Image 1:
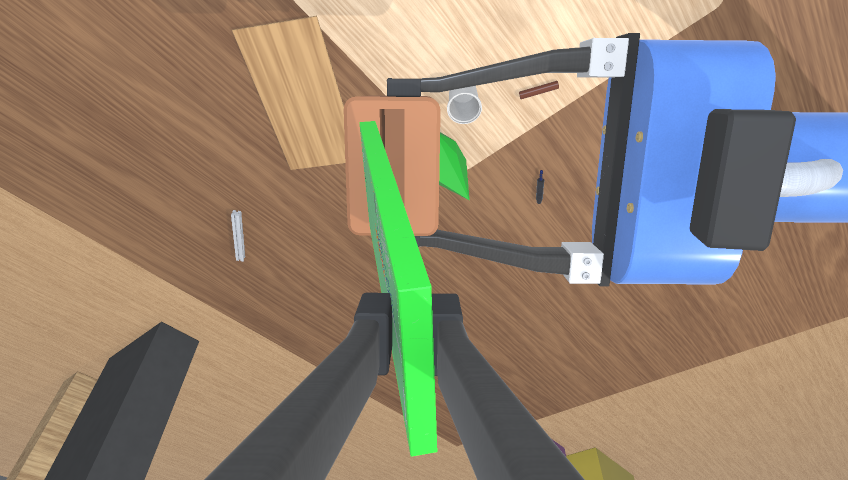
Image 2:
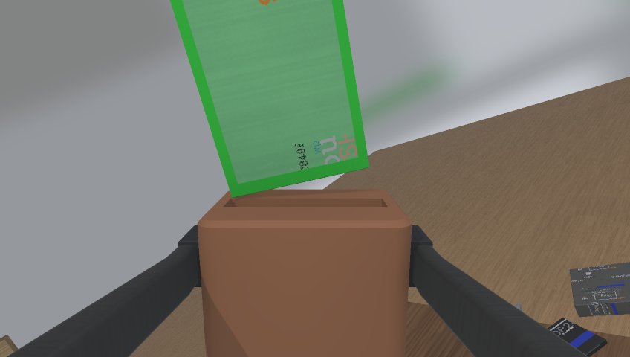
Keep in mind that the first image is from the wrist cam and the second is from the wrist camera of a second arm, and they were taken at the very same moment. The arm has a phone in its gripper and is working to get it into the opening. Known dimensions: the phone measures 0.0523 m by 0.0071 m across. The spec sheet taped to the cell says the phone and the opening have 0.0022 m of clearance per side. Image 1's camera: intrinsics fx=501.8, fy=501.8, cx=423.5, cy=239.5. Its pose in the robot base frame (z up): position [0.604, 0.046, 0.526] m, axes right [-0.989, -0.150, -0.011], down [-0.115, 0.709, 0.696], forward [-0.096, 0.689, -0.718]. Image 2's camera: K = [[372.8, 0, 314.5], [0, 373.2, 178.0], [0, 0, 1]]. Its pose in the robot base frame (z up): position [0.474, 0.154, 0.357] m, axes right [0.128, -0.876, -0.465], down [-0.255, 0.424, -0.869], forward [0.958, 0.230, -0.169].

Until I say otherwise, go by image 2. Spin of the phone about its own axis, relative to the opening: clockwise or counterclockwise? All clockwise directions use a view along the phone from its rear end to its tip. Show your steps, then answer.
Across its tip, its midline runs from [233, 194] to [367, 164]
Matched to the opening, that would run from [233, 192] to [368, 166]
So it's rolled about 4° counterclockwise
Final answer: counterclockwise
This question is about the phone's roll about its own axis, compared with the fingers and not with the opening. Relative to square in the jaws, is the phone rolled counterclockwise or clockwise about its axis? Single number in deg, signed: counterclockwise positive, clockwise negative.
3
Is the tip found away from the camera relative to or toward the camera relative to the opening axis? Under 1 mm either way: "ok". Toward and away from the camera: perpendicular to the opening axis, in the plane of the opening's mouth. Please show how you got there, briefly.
Tip at [300, 179], opening at [305, 202]
Gap along the axis ≈ 6.5 mm
Pushed straight in, it lands at [300, 196]
Its miss has a component of 6.3 px away from the camera
Scale that way ≈ 0.68 px/mm
Offset = 6.3 / 0.68 = 9.3 mm
Final answer: away
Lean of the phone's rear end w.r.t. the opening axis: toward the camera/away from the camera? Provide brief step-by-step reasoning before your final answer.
If it were straight, the phone would be seen about 78° from end-on
It's seen about 69° from end-on
Its rear end leans 78 - 69 = 9° toward the camera, so its tip points away from the camera
Final answer: toward
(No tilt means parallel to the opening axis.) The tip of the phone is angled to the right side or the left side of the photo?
It is angled to the right side.
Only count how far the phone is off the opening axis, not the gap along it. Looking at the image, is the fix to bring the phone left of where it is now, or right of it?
The fix is to bring it right.
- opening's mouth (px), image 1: [392, 169]
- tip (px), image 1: [372, 176]
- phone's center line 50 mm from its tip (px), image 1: [383, 222]
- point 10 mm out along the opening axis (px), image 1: [391, 172]
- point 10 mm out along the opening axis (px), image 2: [305, 175]
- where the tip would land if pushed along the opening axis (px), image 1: [373, 174]
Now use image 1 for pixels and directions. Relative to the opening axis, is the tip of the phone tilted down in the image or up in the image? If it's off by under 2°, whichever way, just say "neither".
up
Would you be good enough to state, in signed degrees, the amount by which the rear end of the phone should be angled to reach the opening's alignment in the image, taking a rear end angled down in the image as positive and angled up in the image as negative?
-12°
